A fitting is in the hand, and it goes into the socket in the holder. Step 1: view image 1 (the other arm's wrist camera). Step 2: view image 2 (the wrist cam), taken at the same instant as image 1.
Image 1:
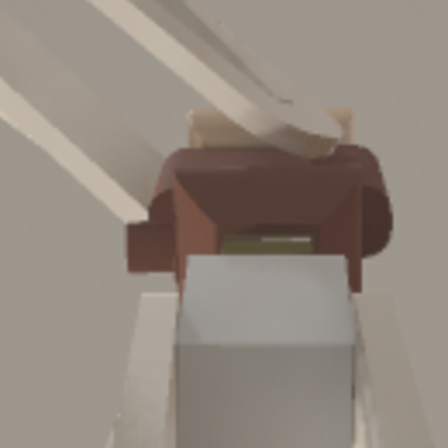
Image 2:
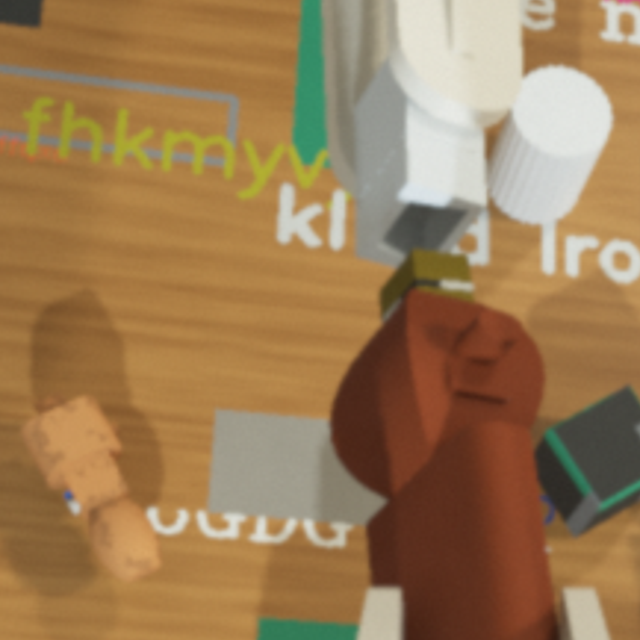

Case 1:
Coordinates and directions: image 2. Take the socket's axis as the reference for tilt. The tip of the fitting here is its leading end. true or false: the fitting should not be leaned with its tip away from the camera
false
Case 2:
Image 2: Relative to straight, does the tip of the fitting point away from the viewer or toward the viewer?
toward
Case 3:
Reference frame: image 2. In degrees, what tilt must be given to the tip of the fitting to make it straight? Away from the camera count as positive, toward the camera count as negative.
+2°
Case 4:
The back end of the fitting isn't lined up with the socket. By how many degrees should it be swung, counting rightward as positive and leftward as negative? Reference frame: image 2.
-4°
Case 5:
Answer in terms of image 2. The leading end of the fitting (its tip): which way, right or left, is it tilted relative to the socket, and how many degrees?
Left, 4°
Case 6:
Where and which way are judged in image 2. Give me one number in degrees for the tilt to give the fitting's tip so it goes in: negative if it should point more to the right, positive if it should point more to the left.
-4°
